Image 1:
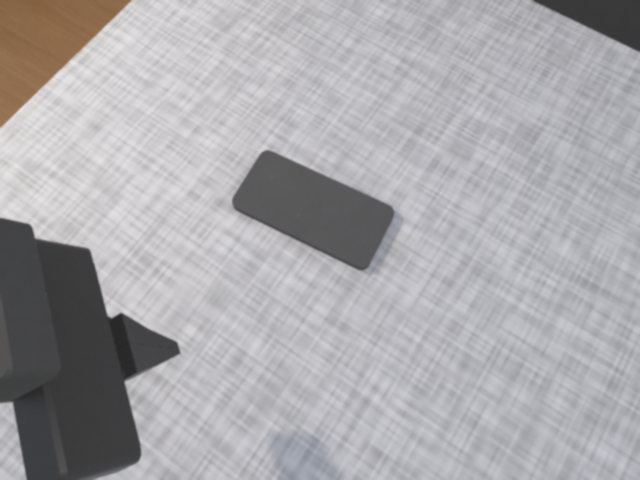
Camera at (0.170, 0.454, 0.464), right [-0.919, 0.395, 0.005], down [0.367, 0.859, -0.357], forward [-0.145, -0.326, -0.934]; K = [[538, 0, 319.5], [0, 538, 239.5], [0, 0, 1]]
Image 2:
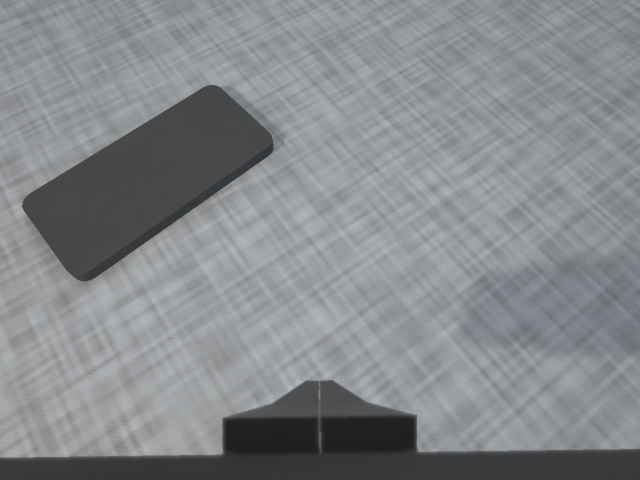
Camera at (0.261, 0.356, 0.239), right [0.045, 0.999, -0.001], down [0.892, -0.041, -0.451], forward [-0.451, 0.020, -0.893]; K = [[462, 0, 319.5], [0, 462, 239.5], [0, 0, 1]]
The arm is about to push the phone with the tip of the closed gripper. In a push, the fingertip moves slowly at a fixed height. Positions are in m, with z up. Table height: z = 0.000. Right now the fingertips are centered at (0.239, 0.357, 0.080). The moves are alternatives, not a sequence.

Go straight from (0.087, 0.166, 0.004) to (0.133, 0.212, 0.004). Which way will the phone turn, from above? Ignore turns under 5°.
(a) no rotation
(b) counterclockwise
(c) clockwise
b

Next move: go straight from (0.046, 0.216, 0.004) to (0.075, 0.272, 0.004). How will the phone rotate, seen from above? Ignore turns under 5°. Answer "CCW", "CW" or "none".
CW

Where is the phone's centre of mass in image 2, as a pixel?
(154, 173)

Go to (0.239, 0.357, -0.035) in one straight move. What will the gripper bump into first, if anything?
The table

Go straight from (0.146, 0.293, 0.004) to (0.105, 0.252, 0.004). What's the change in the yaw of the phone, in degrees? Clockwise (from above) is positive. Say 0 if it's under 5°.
21
